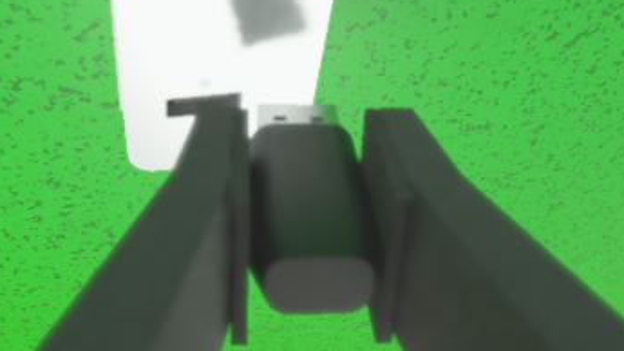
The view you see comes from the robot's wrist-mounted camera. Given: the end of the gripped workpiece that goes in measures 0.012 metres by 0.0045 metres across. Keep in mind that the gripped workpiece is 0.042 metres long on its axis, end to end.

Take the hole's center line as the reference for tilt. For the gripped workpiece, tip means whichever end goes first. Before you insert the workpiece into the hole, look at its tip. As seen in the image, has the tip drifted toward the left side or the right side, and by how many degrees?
The right side, 5.8 degrees

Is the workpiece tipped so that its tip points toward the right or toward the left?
Its tip points toward the right.

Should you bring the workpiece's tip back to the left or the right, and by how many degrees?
The left, 5.8°

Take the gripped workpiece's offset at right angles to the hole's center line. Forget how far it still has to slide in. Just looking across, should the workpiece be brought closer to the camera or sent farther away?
farther away

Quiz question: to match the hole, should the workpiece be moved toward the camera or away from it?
Away from it

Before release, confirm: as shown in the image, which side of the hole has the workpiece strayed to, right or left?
Right

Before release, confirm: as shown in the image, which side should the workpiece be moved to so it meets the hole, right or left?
Left

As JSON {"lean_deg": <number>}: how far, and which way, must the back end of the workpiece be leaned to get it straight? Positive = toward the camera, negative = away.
{"lean_deg": -28.2}

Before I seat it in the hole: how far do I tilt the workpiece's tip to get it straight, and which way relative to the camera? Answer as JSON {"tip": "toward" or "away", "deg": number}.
{"tip": "toward", "deg": 28.2}
